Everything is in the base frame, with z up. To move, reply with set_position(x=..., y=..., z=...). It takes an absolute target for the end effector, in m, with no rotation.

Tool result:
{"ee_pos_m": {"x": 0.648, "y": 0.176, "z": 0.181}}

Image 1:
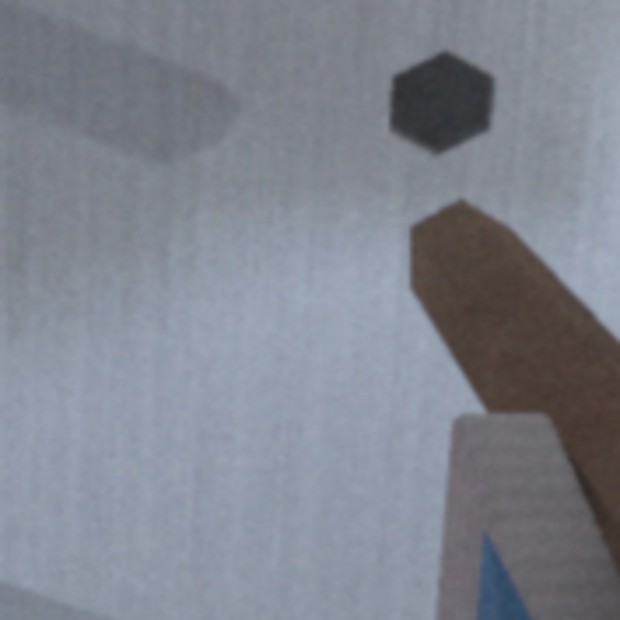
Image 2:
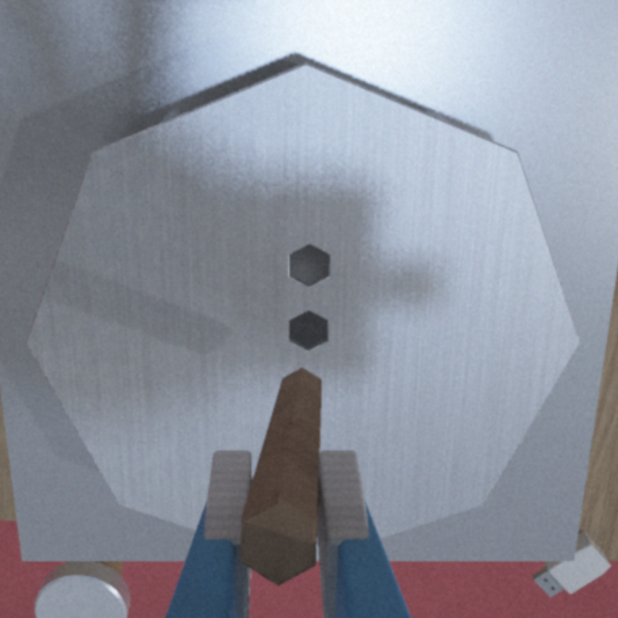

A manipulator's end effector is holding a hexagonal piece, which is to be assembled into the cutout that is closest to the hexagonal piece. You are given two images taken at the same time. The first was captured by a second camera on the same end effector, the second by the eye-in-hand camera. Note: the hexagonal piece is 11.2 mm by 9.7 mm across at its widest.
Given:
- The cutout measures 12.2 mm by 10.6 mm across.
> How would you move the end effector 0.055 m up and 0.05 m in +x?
set_position(x=0.698, y=0.176, z=0.236)
